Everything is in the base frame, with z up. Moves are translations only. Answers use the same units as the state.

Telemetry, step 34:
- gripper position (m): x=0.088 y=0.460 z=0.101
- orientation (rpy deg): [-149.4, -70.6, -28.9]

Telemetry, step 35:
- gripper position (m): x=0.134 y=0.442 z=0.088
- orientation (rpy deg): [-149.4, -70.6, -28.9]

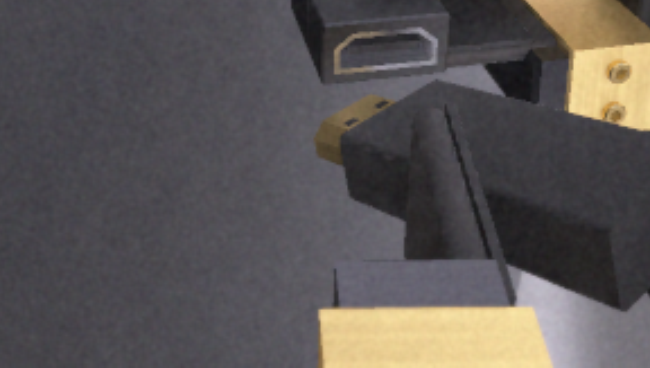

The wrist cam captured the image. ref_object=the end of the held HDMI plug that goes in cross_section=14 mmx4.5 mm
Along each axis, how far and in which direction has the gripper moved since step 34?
x=0.046 y=-0.018 z=-0.013
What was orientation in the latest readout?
[-149.4, -70.6, -28.9]
